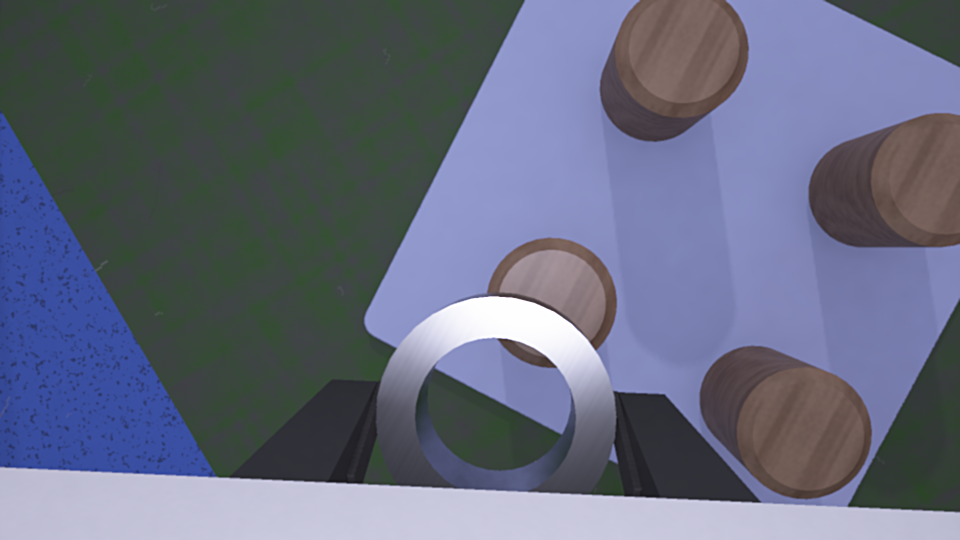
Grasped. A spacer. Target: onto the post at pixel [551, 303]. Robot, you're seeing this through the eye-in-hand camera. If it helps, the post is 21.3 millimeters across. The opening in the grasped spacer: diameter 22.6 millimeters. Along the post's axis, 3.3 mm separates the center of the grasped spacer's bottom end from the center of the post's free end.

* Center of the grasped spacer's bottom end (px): (498, 399)
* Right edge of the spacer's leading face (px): (606, 400)
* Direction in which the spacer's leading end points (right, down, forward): [0.05, -0.02, 1.00]
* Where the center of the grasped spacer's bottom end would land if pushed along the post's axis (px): (499, 395)
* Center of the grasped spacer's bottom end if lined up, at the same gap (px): (552, 305)

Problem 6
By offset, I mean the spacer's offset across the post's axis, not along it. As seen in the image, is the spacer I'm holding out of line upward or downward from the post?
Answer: downward

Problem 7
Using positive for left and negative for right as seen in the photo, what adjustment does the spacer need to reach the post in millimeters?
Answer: -8.3 mm

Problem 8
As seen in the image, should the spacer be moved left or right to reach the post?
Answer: Right
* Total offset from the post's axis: 17.0 mm
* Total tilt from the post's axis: 0 degrees
